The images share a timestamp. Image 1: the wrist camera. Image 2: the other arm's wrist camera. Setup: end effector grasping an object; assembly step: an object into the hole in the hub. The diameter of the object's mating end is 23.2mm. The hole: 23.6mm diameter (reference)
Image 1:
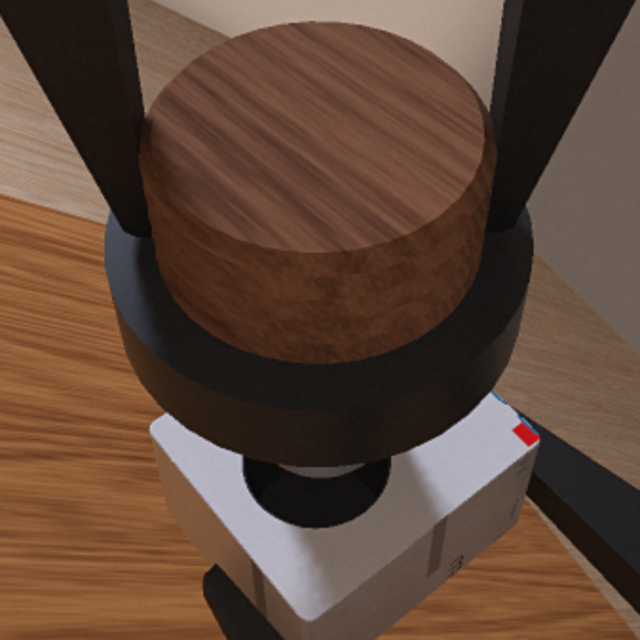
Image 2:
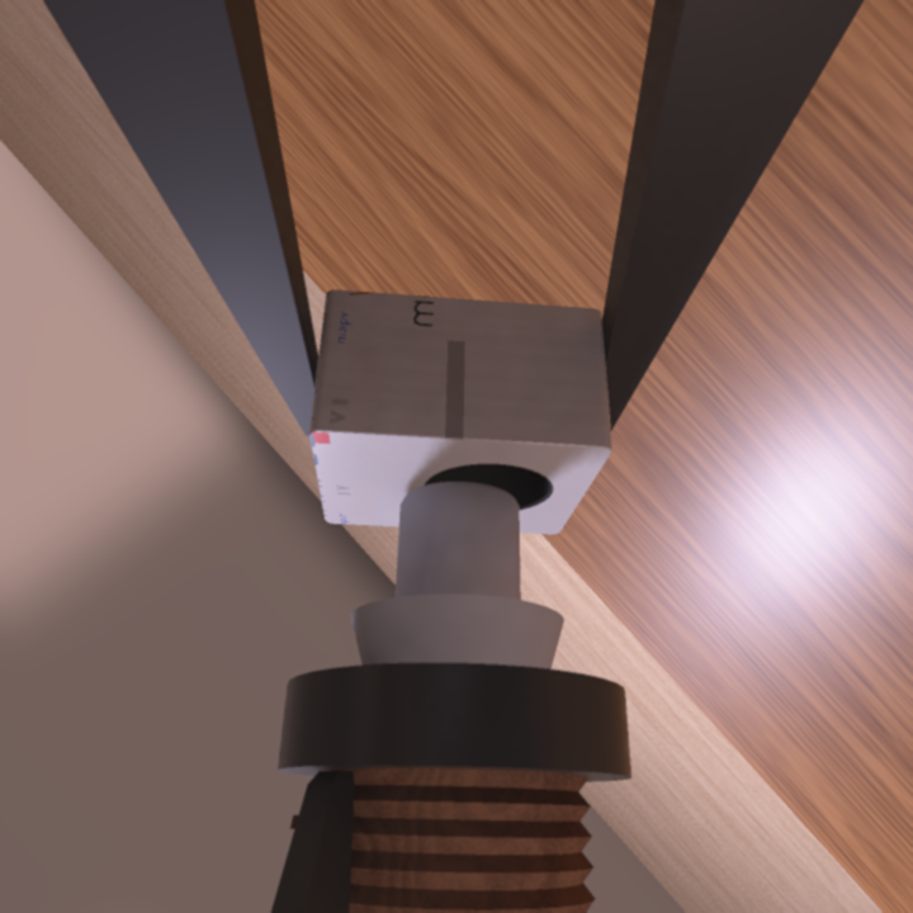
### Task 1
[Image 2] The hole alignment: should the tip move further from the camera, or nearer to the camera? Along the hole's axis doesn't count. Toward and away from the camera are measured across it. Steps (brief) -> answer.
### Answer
Image 2: tip at (459, 504), hole at (488, 490)
Image 1: tip at (321, 419), hole at (316, 459)
Let g be the gap along the axis, d the offset away from image 2's camera, and s the offset to the right in image 2
s ≈ -5.5 mm
In image 2 it looks 2.7 mm out along the axis: 0.92 g + 0.38 d + 0.01 s = 2.7
In image 1 it looks 0.9 mm across the axis (right is positive): -0.69 d - 0.72 s = 0.9
Solving: g = 1.2 mm, d = 4.4 mm
Answer: Nearer
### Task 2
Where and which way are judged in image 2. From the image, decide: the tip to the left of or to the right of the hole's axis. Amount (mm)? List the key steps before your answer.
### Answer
Tip at (459, 504), hole at (488, 490)
Gap along the axis ≈ 1.1 mm
Pushed straight in, it lands at (459, 498)
Its miss has a component of 28.5 px to the left
Scale that way ≈ 5.18 px/mm
Offset = 28.5 / 5.18 = 5.5 mm
Answer: Left, 5.5 mm
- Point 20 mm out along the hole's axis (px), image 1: (315, 392)
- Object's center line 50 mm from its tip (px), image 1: (319, 221)
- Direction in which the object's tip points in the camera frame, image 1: [0.00, 0.66, 0.75]
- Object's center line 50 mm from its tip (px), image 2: (454, 784)
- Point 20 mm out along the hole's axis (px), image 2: (488, 593)
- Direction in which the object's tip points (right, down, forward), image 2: [0.02, -0.90, 0.43]
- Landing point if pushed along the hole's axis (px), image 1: (321, 422)
